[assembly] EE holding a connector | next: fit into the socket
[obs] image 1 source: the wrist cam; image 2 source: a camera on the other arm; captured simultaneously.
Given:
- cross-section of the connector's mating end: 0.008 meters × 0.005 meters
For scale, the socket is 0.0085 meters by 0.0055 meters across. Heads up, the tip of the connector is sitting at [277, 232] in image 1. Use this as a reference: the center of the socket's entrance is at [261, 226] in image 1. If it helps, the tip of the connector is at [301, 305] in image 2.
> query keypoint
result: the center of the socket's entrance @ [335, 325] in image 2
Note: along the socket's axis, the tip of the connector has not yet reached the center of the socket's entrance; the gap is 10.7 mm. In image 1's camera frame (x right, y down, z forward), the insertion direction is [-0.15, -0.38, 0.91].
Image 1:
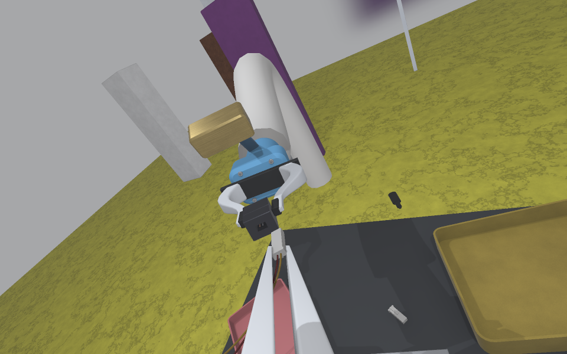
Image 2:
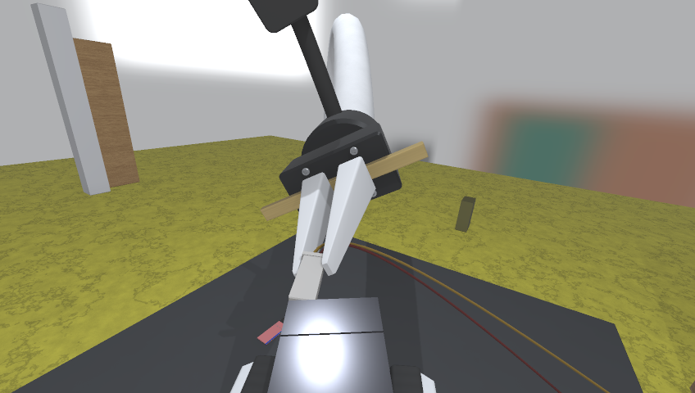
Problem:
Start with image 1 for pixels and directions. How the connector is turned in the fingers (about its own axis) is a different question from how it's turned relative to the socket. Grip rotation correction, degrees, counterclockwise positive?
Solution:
-31°
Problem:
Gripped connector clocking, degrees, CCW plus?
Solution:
+31°
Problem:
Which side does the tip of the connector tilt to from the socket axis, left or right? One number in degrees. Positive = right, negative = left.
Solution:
5
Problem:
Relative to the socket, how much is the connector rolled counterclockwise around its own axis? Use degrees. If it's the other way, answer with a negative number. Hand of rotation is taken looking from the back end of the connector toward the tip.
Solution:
8
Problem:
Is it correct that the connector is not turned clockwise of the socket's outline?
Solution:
Yes
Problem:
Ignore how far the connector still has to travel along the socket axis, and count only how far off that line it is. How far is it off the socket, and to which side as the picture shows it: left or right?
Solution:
11 mm to the right
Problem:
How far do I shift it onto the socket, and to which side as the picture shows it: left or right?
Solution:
11 mm to the left
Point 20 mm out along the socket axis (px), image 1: [263, 242]
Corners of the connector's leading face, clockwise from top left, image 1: [271, 232], [280, 227], [284, 232], [274, 236]
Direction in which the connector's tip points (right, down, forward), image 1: [-0.06, -0.42, 0.90]
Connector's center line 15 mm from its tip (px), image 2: [310, 273]
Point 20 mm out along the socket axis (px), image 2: [336, 275]
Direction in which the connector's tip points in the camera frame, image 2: [-0.07, 0.42, -0.91]
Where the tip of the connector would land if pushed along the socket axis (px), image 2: [296, 335]
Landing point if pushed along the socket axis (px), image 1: [275, 224]
